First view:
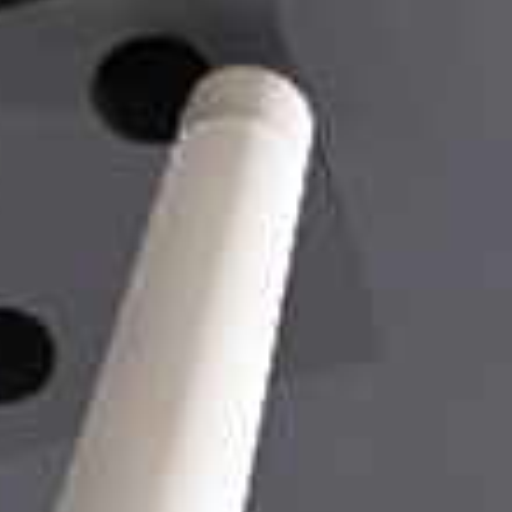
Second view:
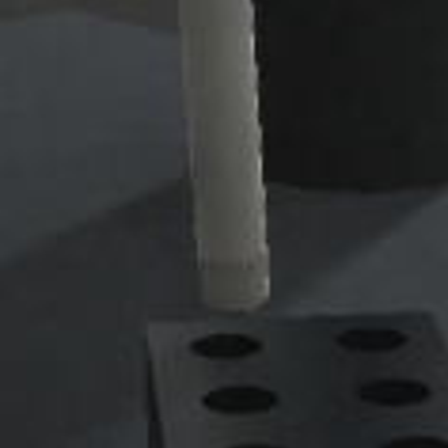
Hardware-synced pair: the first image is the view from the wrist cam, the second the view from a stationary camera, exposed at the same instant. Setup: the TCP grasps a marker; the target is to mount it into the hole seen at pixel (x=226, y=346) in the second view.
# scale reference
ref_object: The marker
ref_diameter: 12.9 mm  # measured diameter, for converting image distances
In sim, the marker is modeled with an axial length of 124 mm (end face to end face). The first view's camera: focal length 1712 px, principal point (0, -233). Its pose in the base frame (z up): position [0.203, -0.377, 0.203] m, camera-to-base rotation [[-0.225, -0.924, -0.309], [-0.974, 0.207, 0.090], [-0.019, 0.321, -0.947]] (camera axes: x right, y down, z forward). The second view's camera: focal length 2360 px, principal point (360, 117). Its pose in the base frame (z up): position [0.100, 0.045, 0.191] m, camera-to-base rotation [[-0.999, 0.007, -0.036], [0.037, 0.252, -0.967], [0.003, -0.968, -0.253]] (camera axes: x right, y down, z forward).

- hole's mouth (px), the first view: (153, 90)
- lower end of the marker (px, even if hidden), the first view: (249, 117)
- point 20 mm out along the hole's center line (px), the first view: (167, 193)
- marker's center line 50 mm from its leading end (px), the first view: (167, 441)
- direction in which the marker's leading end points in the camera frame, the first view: [0.26, -0.32, 0.91]
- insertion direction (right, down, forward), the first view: [0.02, -0.32, 0.95]
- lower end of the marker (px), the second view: (235, 297)
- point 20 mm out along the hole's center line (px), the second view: (225, 243)
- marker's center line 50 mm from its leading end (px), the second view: (219, 61)
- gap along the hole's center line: 6.4 mm
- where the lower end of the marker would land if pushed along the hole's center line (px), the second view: (236, 329)
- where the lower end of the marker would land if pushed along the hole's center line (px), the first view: (242, 86)
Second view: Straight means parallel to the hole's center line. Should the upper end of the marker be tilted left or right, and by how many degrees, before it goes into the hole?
Right, 2.9 degrees
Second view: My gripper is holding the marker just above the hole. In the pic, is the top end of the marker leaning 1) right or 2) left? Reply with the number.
2
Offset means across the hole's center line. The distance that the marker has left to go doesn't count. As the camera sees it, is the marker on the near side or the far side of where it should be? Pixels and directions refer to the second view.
the far side
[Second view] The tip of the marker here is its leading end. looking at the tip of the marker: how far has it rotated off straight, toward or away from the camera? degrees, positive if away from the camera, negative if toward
+13.7°
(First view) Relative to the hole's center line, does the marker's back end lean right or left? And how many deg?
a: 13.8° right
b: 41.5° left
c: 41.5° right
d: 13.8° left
d
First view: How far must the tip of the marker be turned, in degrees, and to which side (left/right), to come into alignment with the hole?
13.8 degrees, left
